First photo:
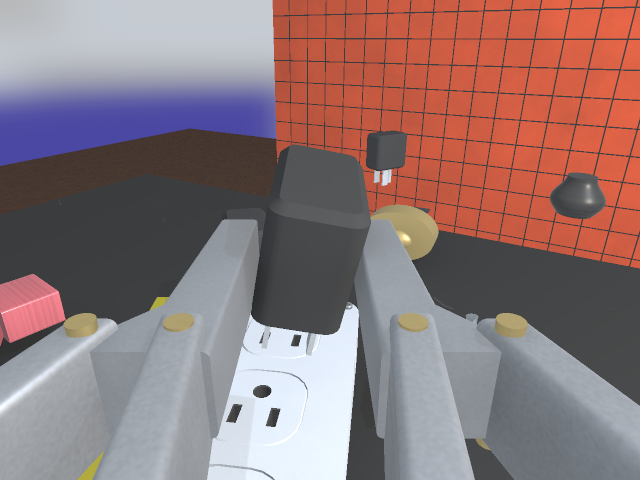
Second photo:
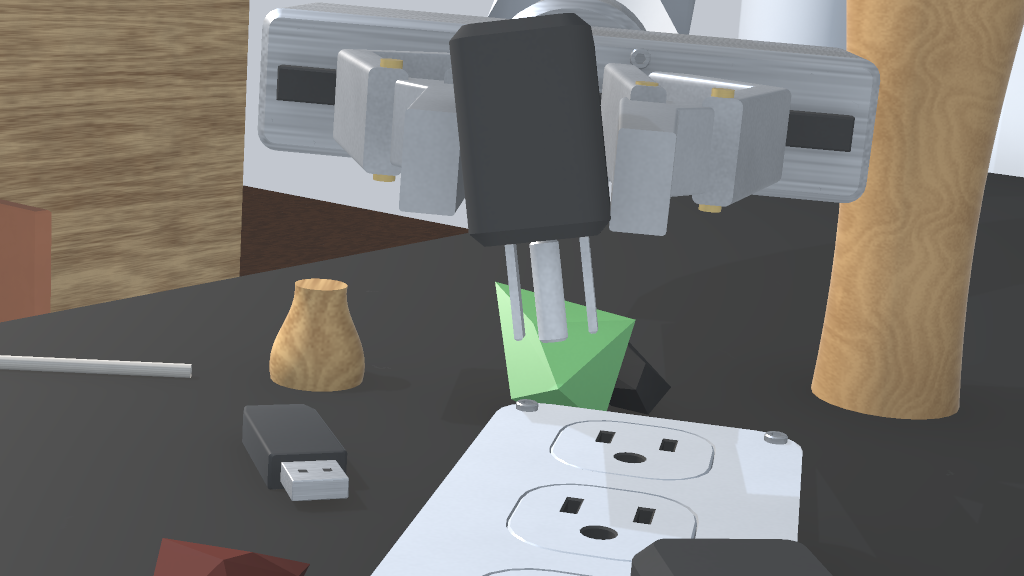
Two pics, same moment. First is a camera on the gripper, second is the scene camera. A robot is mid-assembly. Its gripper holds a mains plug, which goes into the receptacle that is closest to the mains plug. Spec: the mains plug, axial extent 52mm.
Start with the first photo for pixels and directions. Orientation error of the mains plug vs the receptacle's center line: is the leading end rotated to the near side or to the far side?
far side

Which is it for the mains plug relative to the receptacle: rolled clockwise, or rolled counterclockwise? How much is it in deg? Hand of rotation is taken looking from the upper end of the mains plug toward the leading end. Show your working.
Across its leading end, its midline runs from [264, 328] to [311, 335]
Matched to the receptacle, that would run from [265, 326] to [311, 338]
So it's rolled about 7° counterclockwise
Answer: counterclockwise, 7°

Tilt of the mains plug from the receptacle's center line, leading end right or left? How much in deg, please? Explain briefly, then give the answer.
Leading end at [288, 332]
50 mm back along its center line: [321, 181]
If it were straight, that would be at [284, 166]
The difference has a component of 33.4 px right
At about 4.04 px/mm, that's 33.4 / 4.04 = 8.3 mm
Its upper end leans asin(8.3 / 50) = 10° that way, so its leading end points left
Answer: left, 10°

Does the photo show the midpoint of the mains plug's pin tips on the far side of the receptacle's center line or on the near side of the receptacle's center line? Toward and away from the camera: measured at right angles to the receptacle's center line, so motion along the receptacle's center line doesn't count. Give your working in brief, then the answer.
The first photo: leading end at [288, 332], receptacle at [257, 403]
The second photo: leading end at [555, 338], receptacle at [603, 520]
Let g be the gap along the axis, d the offset away from the first photo's camera, and s the offset to the right in the first photo
s ≈ 10.3 mm
In the first photo it looks 19.0 mm out along the axis: 0.74 g + 0.68 d - 0.03 s = 19.0
In the second photo it looks 29.3 mm out along the axis: 0.94 g - 0.35 d - 0.05 s = 29.3
Solving: g = 30.1 mm, d = -4.4 mm
Answer: near side

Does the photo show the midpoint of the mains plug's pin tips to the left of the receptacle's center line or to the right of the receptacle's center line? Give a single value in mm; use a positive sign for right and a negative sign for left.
10.3
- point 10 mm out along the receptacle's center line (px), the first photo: [256, 379]
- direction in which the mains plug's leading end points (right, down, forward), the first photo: [-0.19, 0.83, 0.52]
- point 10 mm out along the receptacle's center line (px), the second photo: [608, 464]
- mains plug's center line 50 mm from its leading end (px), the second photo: [525, 40]
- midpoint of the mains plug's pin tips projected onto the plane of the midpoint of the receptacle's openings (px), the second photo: [541, 508]
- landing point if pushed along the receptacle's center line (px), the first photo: [290, 410]

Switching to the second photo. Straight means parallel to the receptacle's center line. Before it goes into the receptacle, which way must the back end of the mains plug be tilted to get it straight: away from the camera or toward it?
The back end must be tilted 9° toward the camera.

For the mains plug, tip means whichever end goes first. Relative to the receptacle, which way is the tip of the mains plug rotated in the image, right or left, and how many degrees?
Right, 11 degrees

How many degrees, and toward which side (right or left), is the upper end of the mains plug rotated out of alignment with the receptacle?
11° to the left
